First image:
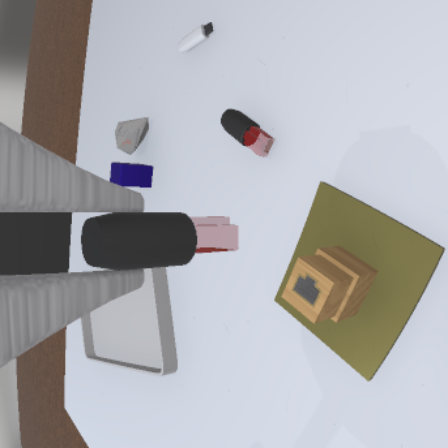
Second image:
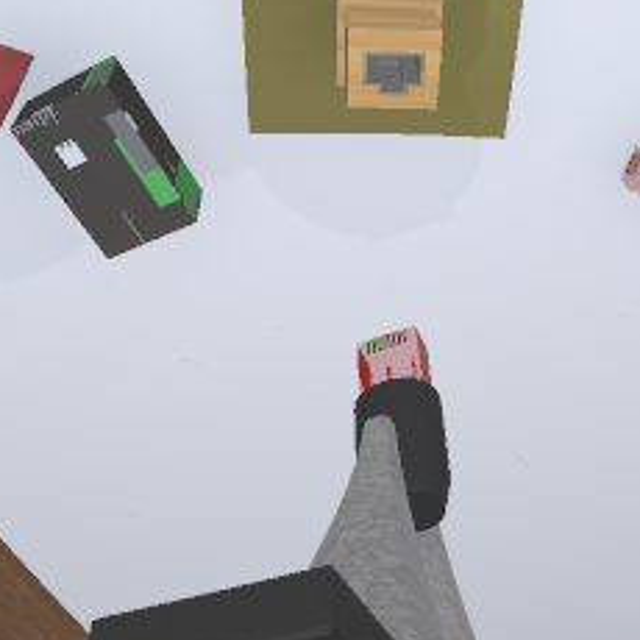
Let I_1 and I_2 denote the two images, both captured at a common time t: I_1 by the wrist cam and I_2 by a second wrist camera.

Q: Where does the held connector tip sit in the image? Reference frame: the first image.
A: (224, 236)
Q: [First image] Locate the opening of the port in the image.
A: (306, 290)
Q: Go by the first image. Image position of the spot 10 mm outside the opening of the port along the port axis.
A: (291, 293)
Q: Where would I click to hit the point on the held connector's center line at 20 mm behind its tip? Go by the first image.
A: (163, 239)
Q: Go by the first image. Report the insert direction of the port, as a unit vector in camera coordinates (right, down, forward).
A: [0.87, 0.00, 0.49]
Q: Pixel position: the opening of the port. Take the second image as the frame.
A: (394, 69)
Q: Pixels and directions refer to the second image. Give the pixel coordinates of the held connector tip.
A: (392, 345)
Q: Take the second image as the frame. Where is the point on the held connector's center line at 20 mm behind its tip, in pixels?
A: (399, 425)
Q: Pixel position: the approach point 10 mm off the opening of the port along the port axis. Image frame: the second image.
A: (397, 88)
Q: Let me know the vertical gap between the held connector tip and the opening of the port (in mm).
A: 60
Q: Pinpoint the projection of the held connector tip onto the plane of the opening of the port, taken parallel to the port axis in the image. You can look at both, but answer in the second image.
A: (375, 178)
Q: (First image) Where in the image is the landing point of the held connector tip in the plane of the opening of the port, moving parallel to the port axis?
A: (339, 229)
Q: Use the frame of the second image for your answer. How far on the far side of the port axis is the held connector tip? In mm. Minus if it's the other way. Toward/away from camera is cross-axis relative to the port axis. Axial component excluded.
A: 28
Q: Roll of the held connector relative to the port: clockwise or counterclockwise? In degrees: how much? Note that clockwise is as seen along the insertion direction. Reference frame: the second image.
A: 24.9 deg counterclockwise
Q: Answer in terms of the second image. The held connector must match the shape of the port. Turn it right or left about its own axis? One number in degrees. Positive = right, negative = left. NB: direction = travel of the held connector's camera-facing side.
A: 24.9
